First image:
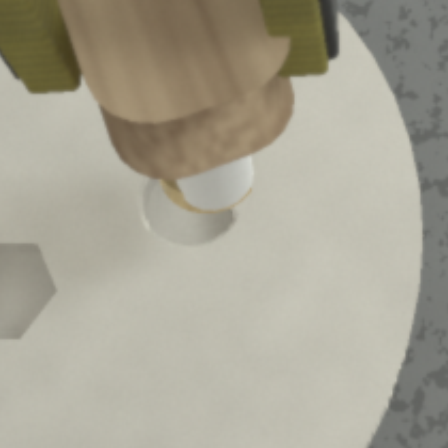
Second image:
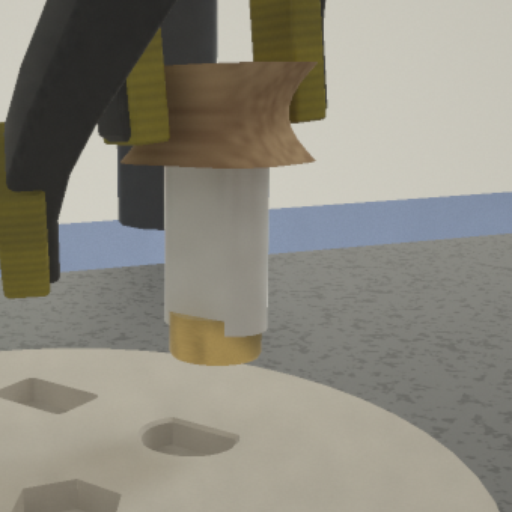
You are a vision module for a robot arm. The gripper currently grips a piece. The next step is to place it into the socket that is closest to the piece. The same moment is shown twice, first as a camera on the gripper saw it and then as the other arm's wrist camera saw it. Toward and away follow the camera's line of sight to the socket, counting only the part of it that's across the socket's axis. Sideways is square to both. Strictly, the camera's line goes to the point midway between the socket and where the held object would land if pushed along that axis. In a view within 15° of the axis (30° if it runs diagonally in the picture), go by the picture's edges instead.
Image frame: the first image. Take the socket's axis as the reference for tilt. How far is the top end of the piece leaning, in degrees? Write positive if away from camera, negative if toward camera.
+2°

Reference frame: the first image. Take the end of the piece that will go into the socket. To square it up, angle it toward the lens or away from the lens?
Away from the lens

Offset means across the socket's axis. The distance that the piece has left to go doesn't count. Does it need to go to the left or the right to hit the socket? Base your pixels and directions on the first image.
left

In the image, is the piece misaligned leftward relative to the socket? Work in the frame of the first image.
No

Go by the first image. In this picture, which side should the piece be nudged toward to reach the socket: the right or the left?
It should be nudged toward the left.

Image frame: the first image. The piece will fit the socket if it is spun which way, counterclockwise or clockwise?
counterclockwise

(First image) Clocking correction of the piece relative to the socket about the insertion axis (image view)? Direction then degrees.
CCW 5 deg

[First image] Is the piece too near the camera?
Yes

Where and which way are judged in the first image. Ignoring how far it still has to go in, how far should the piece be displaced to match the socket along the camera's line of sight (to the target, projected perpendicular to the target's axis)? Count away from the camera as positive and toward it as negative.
+2.8 mm

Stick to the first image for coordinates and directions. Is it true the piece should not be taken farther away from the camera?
No
